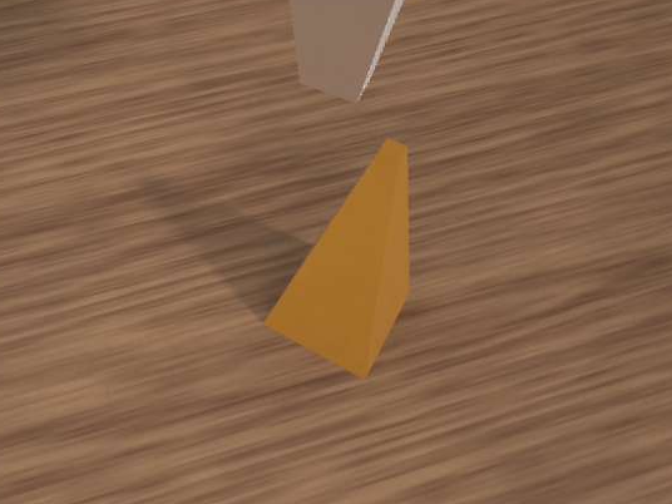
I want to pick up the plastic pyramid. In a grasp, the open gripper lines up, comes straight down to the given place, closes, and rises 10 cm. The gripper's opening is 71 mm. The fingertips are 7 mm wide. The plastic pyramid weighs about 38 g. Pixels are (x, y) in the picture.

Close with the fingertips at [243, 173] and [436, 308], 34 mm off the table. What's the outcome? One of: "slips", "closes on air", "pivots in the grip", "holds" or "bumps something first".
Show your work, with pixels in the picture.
Way in: clear.
The fingers overlap it by 46 mm from their tips.
Width at the pads: 23 mm
Once gripped, the pads press on it about 15° from head-on.
Weight: about 38 g
Center of mass: [349, 273], 1 mm horizontally from the middle of where it's gripped
The pads can hold that.
Answer: holds
